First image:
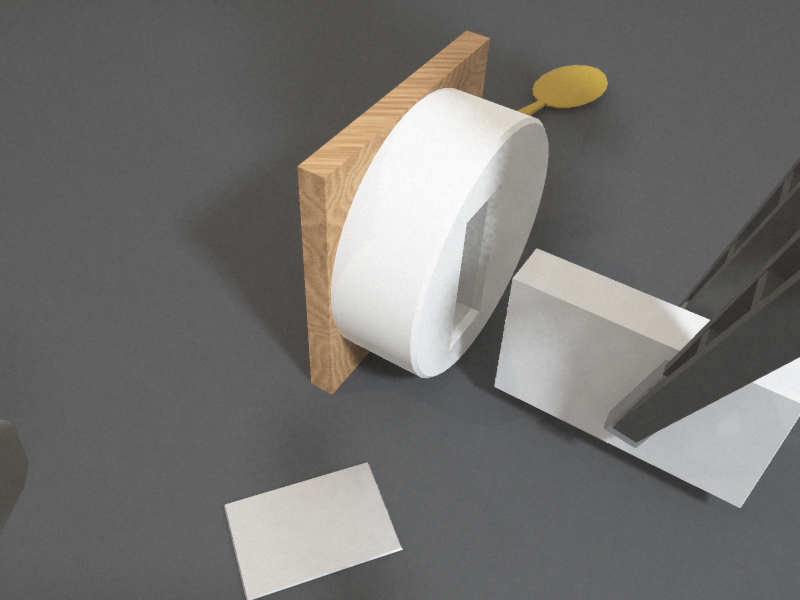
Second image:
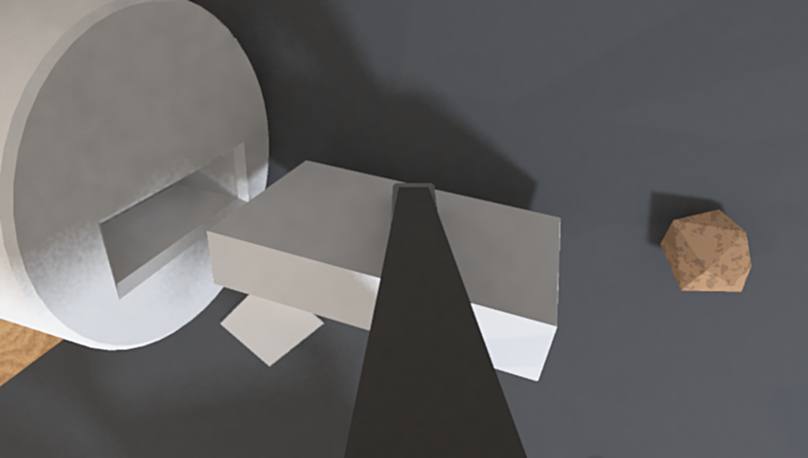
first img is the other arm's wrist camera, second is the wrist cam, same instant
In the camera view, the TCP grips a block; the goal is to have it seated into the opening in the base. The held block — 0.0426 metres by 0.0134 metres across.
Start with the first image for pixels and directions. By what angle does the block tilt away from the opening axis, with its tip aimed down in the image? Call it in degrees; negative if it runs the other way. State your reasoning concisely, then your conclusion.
Tip at (514, 320)
50 mm back along its center line: (695, 403)
If it were straight, that would be at (694, 405)
The difference has a component of 1.9 px up in the image
At about 4.04 px/mm, that's 1.9 / 4.04 = 0.5 mm
Its tail end leans asin(0.5 / 50) = 1° that way, so its tip points down in the image
Answer: +1
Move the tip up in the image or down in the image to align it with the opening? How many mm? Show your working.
Tip at (514, 320), opening at (473, 272)
Gap along the axis ≈ 14.5 mm
Pushed straight in, it lands at (467, 299)
Its miss has a component of 27.3 px down in the image
Scale that way ≈ 3.67 px/mm
Offset = 27.3 / 3.67 = 7.4 mm
Answer: 7.4 mm up
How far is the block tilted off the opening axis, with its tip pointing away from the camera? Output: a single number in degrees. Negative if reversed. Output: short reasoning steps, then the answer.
If it were straight, the block would be seen about 78° from end-on
It's seen about 77° from end-on
Its tail end leans 78 - 77 = 1° toward the camera, so its tip points away from the camera
Answer: +1
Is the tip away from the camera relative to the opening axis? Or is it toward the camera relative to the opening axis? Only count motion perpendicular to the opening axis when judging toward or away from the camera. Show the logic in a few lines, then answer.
The first image: tip at (514, 320), opening at (473, 272)
The second image: tip at (265, 214), opening at (190, 209)
Let g be the gap along the axis, d the offset away from the first image's camera, and s the offset downward in the first image
s ≈ 7.5 mm
In the first image it looks 15.3 mm out along the axis: 0.96 g + 0.28 d - 0.01 s = 15.3
In the second image it looks -3.3 mm across the axis (down is positive): -0.98 d + 0.21 s = -3.3
Solving: g = 14.6 mm, d = 5.0 mm
Answer: Away
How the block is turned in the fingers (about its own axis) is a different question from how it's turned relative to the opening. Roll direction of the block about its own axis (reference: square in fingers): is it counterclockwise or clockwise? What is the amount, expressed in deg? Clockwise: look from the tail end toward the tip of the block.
1 degree clockwise
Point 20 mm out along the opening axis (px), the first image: (541, 302)
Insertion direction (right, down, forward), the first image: [-0.85, -0.41, 0.34]
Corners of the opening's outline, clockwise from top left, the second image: (108, 225), (240, 151), (244, 199), (124, 286)
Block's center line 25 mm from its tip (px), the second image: (358, 238)
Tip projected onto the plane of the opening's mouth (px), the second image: (214, 202)
